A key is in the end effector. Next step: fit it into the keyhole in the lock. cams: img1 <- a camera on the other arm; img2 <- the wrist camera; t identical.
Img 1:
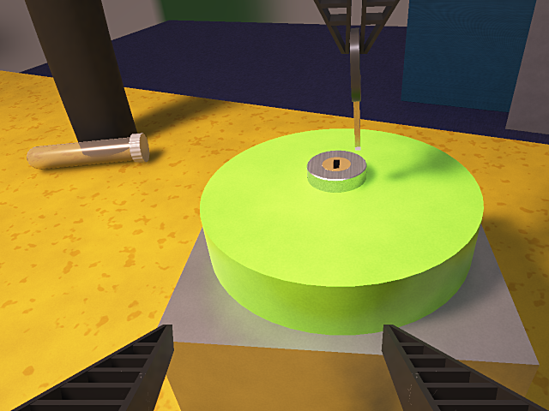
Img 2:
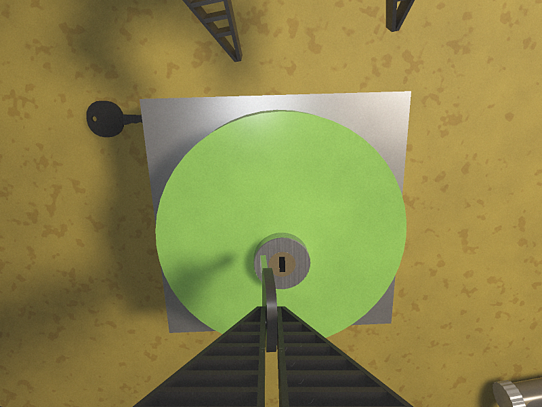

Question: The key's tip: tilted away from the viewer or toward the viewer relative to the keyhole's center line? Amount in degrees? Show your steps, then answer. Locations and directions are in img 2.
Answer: If it were straight, the key would be seen about 25° from end-on
It's seen about 29° from end-on
Its tail end leans 29 - 25 = 4° away from the viewer, so its tip points toward the viewer
So: Toward, 4°
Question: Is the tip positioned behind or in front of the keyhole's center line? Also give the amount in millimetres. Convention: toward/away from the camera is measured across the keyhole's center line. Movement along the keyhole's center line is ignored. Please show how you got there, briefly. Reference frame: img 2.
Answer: Img 2: tip at [262, 260], keyhole at [282, 264]
Img 1: tip at [357, 149], keyhole at [336, 164]
Let g be the gap along the axis, d the offset away from img 2's camera, and s the offset to the right in img 2
s ≈ -9.6 mm
In img 2 it looks -3.5 mm out along the axis: 0.45 g + 0.89 d + 0.05 s = -3.5
In img 1 it looks 6.7 mm out along the axis: 0.87 g + 0.5 d - 0.02 s = 6.7
Solving: g = 13.3 mm, d = -10.1 mm
So: In front, 10.1 mm
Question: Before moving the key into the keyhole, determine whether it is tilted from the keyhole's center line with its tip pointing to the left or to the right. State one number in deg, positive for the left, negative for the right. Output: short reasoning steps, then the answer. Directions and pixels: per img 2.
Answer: Tip at [262, 260]
50 mm back along its center line: [271, 328]
If it were straight, that would be at [265, 322]
The difference has a component of 5.9 px to the right
At about 2.86 px/mm, that's 5.9 / 2.86 = 2.1 mm
Its tail end leans asin(2.1 / 50) = 2° that way, so its tip points to the left
So: +2
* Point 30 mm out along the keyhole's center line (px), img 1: [335, 107]
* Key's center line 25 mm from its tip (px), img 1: [356, 96]
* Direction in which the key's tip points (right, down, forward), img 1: [0.13, 0.84, 0.53]
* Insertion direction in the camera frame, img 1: [0.09, 0.81, 0.58]
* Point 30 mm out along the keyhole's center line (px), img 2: [286, 294]
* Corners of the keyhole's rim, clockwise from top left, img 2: [279, 256], [284, 256], [285, 271], [279, 272]
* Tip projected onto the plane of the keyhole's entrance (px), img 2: [262, 248]
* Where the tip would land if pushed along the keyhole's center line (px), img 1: [357, 173]
